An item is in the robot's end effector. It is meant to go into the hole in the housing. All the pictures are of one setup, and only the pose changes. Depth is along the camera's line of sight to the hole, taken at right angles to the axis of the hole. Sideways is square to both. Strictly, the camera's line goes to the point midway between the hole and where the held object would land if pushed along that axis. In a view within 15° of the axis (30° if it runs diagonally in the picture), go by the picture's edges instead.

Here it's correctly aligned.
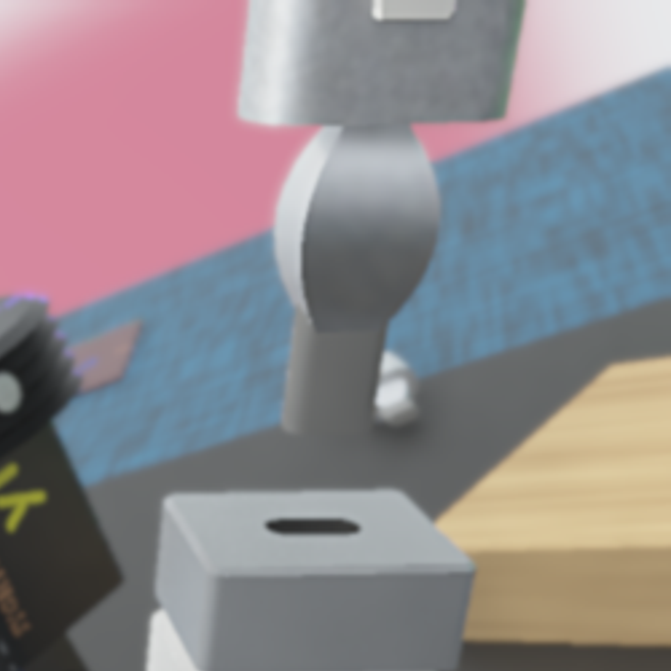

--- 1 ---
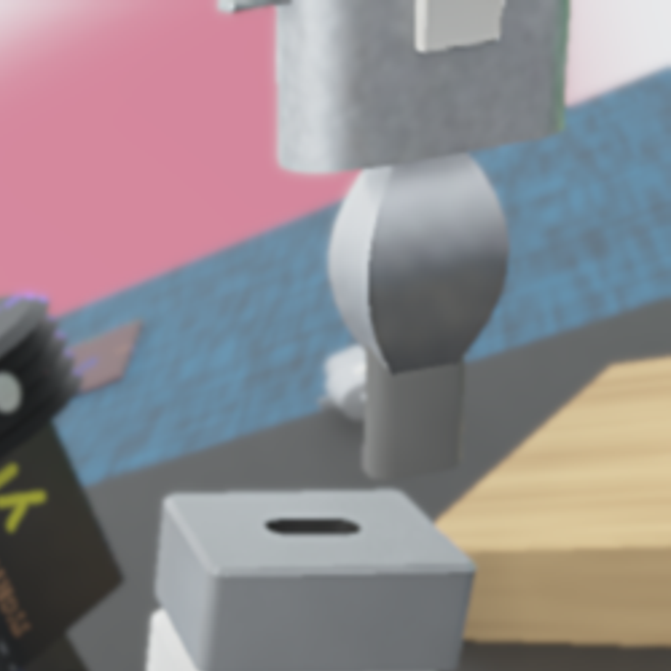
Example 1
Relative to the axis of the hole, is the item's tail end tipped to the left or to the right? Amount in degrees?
Left, 7 degrees
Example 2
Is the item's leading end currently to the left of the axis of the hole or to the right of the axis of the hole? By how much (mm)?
Right, 5.2 mm
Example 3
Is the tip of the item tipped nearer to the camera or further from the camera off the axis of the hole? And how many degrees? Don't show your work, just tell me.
Further, 3 degrees
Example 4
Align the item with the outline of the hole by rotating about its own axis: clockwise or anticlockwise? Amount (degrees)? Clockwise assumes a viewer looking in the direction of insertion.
Clockwise, 4 degrees
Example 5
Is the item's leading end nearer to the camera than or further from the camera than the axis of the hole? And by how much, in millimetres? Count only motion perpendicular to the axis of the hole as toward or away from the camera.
Nearer, 4.0 mm
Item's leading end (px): (412, 468)
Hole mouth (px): (312, 526)
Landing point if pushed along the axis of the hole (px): (396, 560)

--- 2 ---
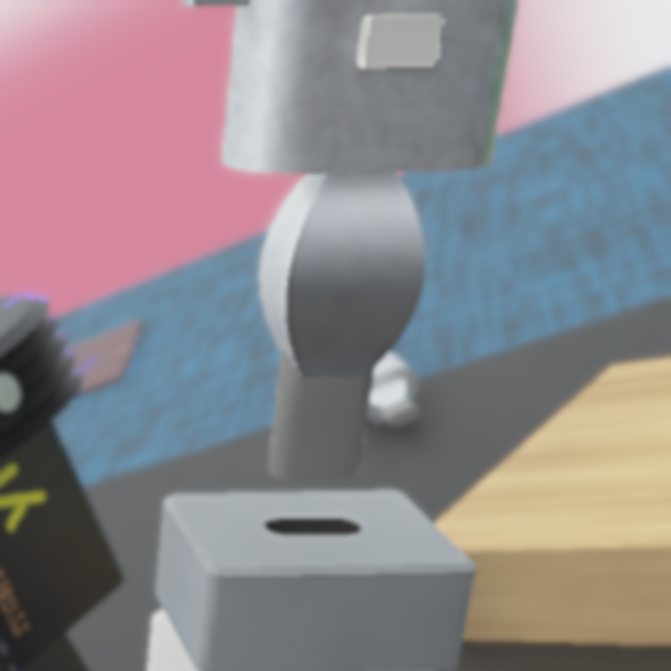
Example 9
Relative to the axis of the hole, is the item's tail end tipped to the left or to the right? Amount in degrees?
0 degrees
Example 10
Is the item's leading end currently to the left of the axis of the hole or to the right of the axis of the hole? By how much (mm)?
Left, 0.4 mm
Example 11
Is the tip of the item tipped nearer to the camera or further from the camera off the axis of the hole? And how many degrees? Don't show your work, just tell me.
0 degrees
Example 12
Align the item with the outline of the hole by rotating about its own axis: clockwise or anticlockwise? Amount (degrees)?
0 degrees
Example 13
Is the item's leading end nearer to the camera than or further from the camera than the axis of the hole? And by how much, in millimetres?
Nearer, 2.0 mm
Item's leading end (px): (313, 473)
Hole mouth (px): (312, 526)
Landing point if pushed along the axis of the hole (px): (304, 537)

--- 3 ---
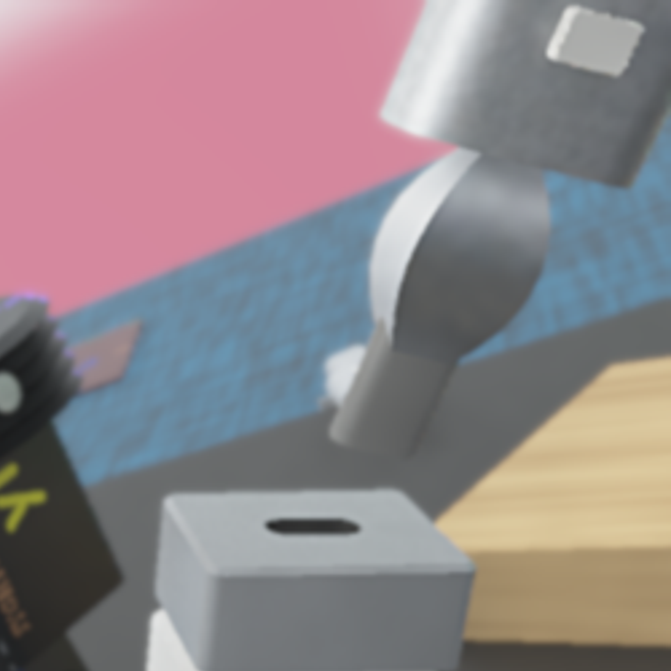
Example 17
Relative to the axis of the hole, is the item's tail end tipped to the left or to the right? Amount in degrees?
Right, 15 degrees
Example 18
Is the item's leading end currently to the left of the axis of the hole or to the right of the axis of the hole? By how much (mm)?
Right, 2.7 mm
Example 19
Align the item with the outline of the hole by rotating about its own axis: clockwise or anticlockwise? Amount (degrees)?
0 degrees
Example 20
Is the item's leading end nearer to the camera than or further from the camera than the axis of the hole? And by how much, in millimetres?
Further, 1.2 mm
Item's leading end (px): (370, 446)
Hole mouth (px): (312, 526)
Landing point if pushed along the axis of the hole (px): (358, 524)

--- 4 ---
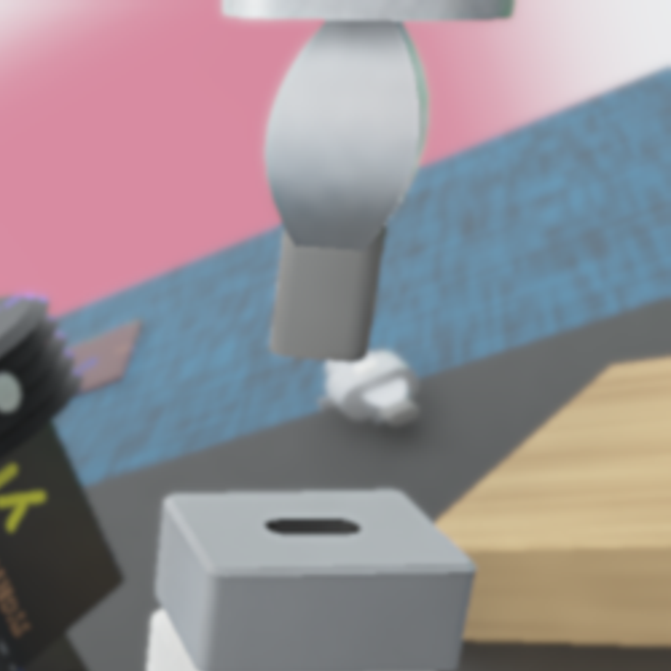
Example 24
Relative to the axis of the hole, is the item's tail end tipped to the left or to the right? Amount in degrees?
0 degrees
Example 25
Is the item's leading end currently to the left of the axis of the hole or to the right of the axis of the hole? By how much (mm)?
Left, 1.1 mm
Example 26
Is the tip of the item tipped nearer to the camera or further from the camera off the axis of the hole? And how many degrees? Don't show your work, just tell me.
0 degrees
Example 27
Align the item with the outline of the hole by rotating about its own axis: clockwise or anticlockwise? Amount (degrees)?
Anticlockwise, 27 degrees
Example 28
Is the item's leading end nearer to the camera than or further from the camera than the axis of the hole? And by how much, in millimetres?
Nearer, 3.6 mm
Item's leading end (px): (317, 354)
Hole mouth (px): (312, 526)
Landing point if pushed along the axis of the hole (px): (291, 545)

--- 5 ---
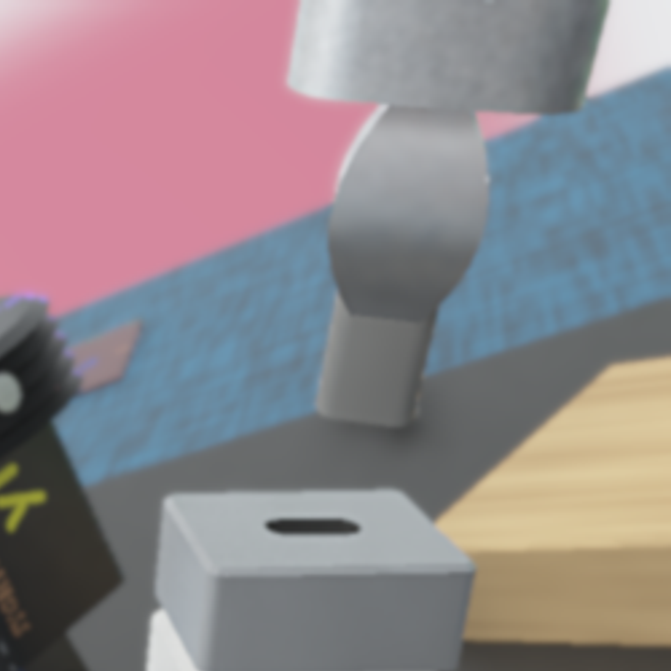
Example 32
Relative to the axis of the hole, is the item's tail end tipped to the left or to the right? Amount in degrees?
Right, 3 degrees
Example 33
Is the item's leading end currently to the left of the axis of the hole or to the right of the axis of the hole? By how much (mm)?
Right, 2.0 mm
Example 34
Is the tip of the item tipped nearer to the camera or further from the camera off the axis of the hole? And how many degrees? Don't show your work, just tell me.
Further, 6 degrees
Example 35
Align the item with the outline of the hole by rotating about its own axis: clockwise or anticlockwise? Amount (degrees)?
Anticlockwise, 20 degrees
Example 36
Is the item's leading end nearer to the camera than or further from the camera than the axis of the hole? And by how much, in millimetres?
Nearer, 3.2 mm
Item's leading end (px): (363, 415)
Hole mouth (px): (312, 526)
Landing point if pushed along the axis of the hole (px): (343, 549)

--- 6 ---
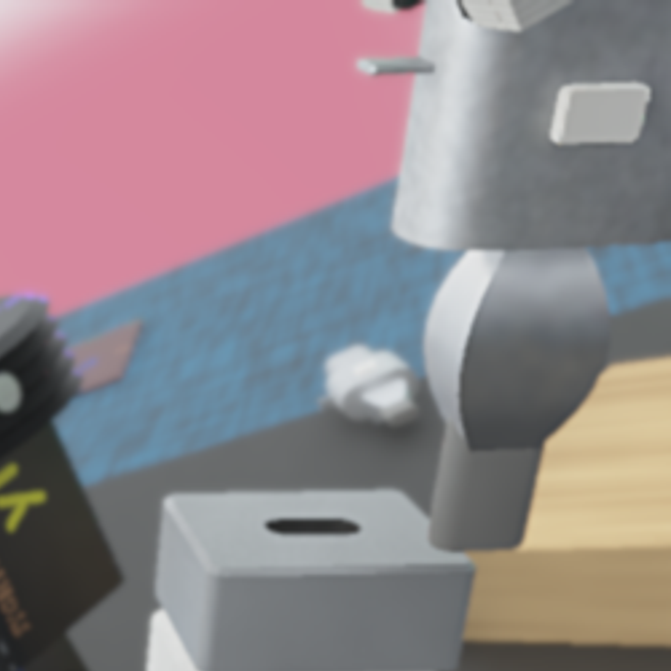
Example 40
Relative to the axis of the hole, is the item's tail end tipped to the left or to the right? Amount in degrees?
0 degrees
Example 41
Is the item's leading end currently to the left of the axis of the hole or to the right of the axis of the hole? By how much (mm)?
Right, 9.3 mm
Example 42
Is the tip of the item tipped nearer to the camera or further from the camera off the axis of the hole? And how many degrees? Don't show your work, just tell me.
Further, 4 degrees
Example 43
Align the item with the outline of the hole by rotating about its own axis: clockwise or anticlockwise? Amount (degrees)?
0 degrees
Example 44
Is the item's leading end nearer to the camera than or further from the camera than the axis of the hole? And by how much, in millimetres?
Nearer, 4.1 mm
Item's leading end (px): (474, 542)
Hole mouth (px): (312, 526)
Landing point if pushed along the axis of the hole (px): (469, 571)

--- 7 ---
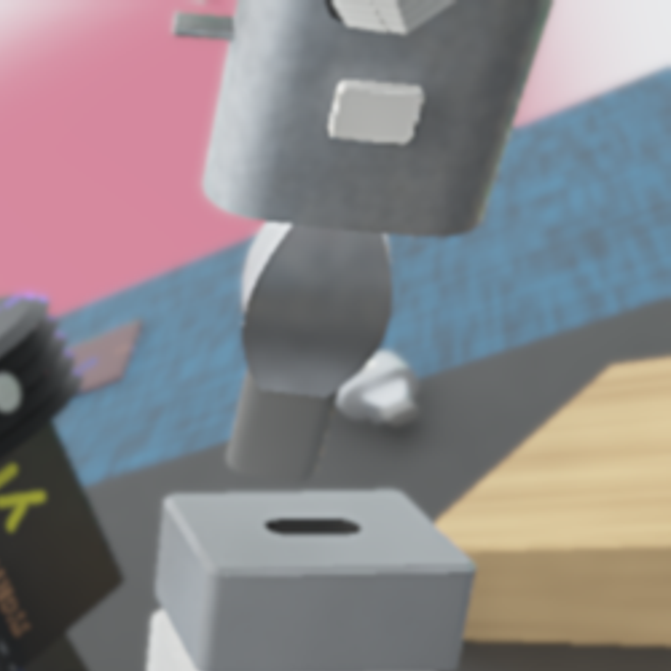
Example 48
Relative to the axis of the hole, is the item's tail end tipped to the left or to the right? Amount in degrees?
Right, 6 degrees
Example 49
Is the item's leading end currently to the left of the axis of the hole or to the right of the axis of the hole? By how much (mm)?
Left, 3.0 mm
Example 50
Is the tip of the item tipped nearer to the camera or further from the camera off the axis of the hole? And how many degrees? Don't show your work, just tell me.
Further, 17 degrees
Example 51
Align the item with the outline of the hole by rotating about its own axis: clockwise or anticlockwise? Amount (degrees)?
Anticlockwise, 13 degrees
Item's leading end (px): (270, 466)
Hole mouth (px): (312, 526)
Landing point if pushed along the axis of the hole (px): (263, 526)
